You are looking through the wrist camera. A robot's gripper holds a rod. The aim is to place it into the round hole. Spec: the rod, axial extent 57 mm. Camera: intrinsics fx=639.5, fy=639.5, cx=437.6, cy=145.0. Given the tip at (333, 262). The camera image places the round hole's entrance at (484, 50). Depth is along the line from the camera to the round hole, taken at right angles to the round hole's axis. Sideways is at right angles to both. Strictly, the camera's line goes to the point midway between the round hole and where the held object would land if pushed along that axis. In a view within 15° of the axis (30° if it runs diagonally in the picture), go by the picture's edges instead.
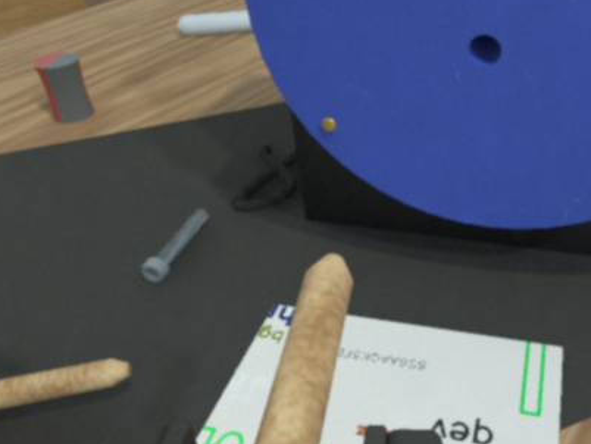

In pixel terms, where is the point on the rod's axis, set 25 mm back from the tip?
(297, 405)
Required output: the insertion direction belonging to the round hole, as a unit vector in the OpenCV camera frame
[0.20, -0.50, 0.84]
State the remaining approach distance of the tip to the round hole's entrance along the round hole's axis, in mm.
83.1 mm
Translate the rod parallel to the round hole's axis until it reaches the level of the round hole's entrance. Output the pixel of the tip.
(442, 51)
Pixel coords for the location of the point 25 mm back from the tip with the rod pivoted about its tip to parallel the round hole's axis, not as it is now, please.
(260, 403)
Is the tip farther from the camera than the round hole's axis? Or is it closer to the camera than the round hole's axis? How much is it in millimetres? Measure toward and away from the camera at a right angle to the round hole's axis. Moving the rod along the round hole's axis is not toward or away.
Farther, 5.1 mm
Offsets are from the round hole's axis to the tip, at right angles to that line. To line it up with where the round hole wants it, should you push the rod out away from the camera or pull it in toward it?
Pull in
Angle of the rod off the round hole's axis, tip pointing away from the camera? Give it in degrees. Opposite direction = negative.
4
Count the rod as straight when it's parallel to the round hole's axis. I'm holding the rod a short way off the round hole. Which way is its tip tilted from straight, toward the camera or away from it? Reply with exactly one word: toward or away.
away
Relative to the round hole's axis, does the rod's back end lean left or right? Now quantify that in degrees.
Right, 9°
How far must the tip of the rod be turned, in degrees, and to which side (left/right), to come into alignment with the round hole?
9 degrees, right
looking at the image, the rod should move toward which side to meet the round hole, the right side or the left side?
the right side
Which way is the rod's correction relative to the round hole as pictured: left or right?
Right
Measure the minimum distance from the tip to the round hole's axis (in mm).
11.0 mm
